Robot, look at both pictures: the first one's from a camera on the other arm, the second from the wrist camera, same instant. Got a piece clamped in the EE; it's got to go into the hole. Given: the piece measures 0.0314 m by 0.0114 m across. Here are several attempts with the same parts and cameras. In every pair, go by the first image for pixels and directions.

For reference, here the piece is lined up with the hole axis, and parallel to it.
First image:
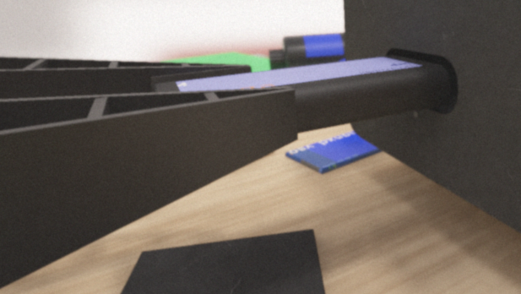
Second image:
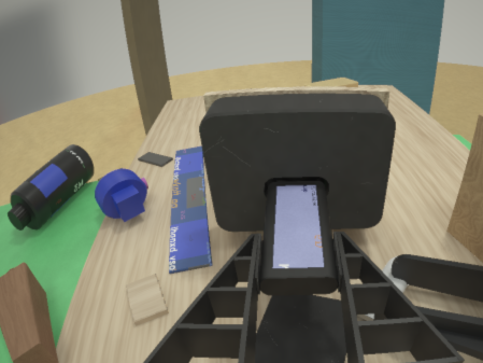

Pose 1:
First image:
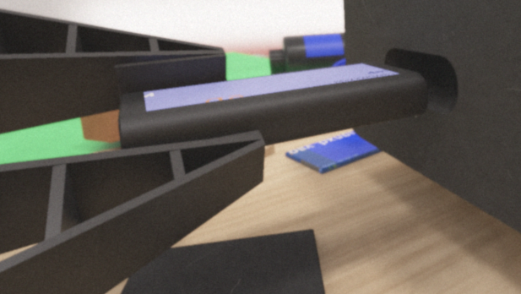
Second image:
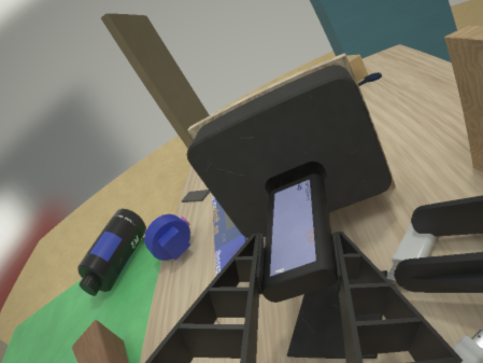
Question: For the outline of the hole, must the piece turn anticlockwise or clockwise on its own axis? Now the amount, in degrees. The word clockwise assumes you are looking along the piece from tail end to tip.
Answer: 0°
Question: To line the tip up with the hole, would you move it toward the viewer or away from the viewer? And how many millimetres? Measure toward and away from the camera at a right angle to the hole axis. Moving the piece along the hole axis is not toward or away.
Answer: 0 mm
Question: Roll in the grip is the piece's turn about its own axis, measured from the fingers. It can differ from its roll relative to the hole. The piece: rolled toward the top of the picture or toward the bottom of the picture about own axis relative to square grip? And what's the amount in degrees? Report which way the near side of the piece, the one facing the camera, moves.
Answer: 24° up
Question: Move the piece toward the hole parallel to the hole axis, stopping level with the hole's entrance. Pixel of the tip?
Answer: [416, 82]
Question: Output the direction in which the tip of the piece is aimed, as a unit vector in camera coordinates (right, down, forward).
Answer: [0.89, -0.12, 0.43]
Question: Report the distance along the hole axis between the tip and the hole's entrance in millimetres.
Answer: 7 mm

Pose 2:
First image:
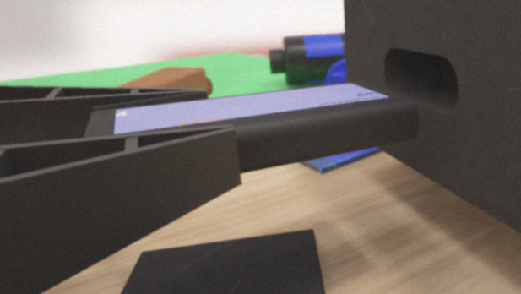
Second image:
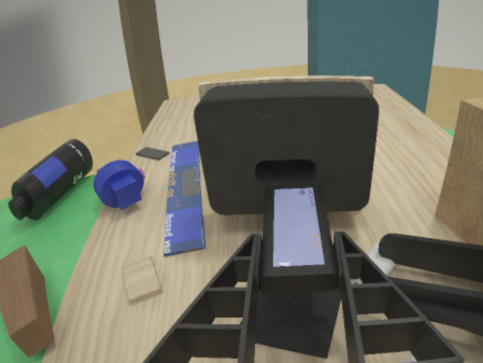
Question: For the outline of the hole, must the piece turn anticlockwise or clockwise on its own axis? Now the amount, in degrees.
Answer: 0°
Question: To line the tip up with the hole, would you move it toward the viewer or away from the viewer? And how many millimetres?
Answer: 2 mm away
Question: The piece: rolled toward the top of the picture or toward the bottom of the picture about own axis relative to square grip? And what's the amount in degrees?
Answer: 0°
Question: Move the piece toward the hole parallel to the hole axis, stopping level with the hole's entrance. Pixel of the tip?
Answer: [425, 100]
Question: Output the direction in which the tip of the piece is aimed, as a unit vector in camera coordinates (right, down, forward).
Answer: [0.89, -0.09, 0.45]
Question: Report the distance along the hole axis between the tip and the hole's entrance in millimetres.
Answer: 13 mm
